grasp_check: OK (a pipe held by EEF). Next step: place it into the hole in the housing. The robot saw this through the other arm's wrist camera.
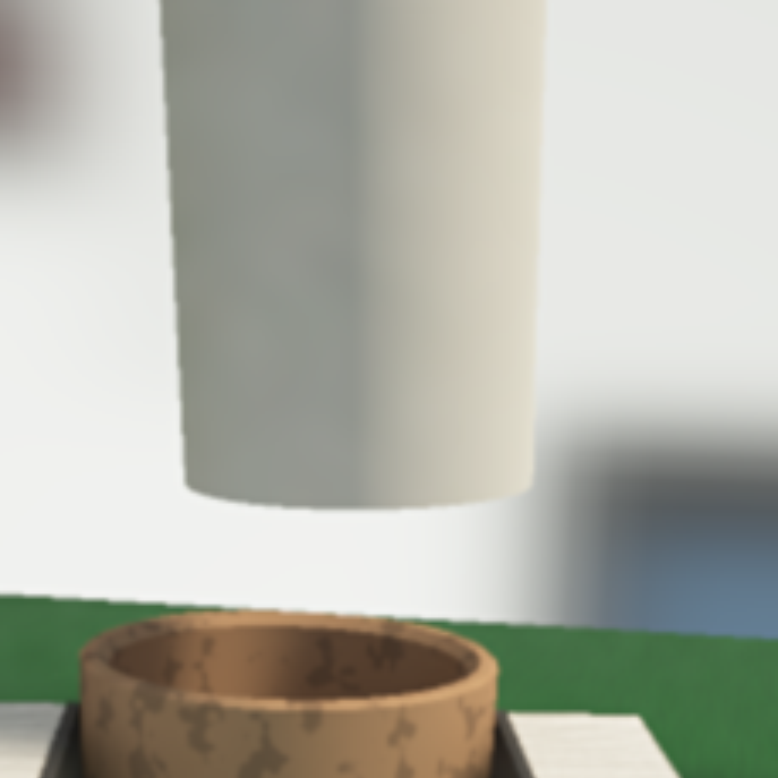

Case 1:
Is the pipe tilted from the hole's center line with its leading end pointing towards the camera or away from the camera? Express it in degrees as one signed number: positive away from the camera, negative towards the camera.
2

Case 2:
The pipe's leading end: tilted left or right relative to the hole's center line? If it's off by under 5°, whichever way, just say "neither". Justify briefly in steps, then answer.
Leading end at (358, 479)
30 mm back along its center line: (354, 111)
If it were straight, that would be at (370, 113)
The difference has a component of 16.6 px left
At about 12.1 px/mm, that's 16.6 / 12.1 = 1.4 mm
Its back end leans asin(1.4 / 30) = 3° that way, so its leading end points right
Answer: neither

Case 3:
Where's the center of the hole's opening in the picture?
(290, 651)

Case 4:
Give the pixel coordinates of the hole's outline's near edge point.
(285, 697)

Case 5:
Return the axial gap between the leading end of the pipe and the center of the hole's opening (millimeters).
16.8

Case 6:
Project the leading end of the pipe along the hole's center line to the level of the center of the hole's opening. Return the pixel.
(351, 662)

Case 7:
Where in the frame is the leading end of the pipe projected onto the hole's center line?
(294, 472)
